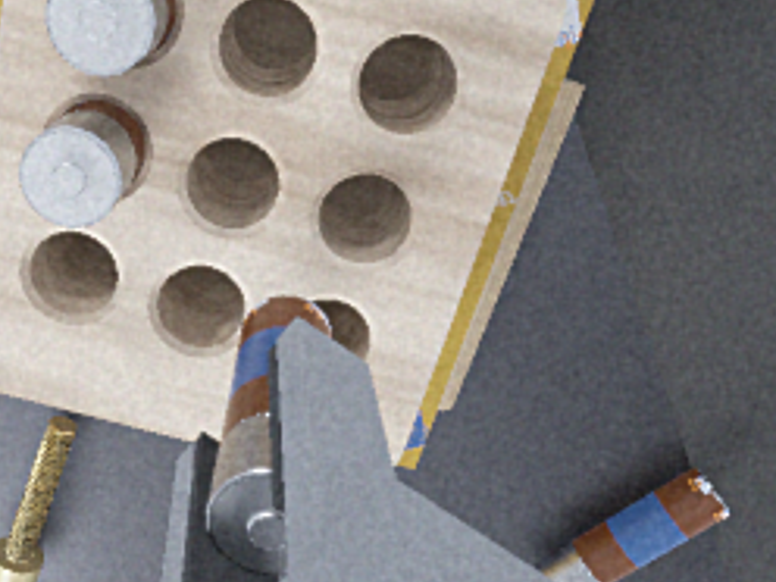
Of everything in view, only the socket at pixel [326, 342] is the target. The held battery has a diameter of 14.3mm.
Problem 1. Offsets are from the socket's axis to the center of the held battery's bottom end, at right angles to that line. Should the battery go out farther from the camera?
Yes
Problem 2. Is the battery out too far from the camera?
No
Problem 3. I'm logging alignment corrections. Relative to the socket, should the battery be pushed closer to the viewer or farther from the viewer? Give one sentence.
It should be pushed farther from the viewer.
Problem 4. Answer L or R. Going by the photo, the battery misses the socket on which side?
L
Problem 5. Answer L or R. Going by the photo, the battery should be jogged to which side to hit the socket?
R
